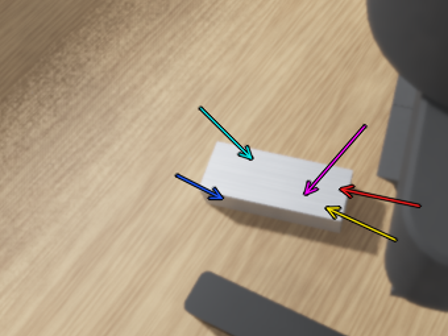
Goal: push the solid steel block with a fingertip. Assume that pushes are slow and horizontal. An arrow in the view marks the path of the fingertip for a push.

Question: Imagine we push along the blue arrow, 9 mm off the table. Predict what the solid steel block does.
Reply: It slides, and turns counterclockwise by about 10° (seen from above).
